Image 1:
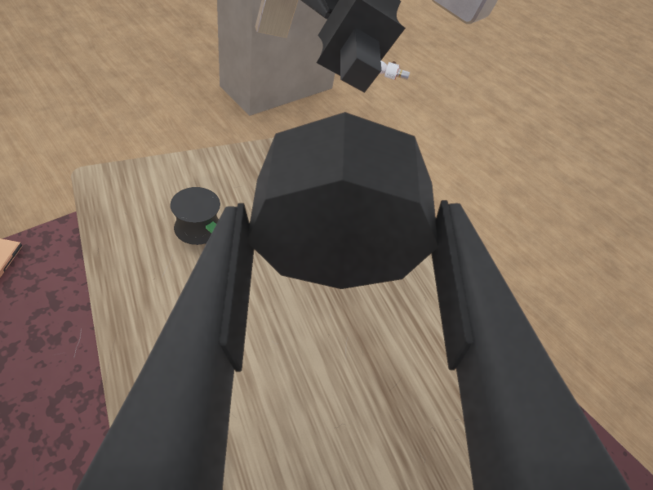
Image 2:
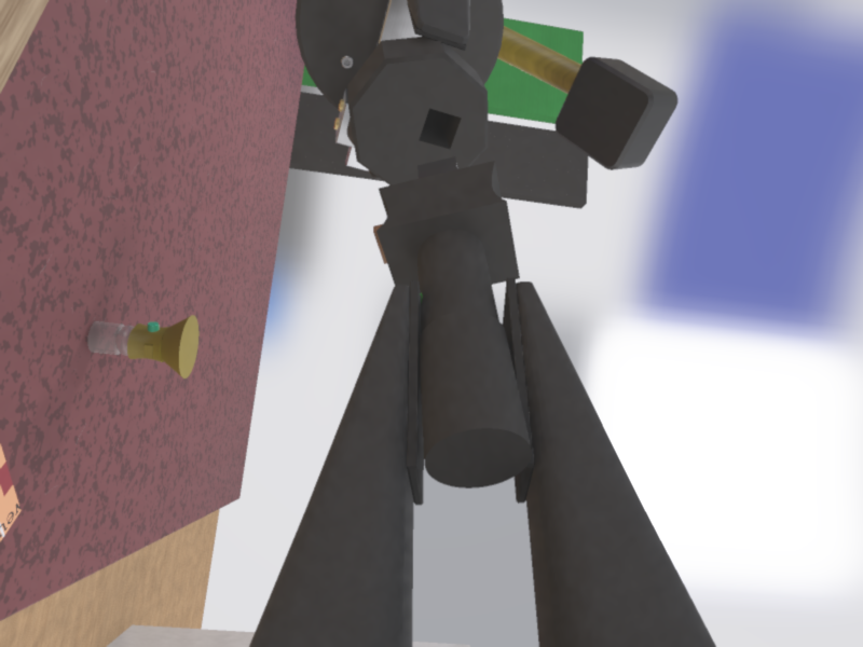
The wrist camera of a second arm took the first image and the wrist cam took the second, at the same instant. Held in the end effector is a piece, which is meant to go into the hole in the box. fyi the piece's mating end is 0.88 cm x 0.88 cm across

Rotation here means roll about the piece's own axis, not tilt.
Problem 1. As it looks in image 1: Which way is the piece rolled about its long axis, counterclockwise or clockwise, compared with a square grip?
clockwise
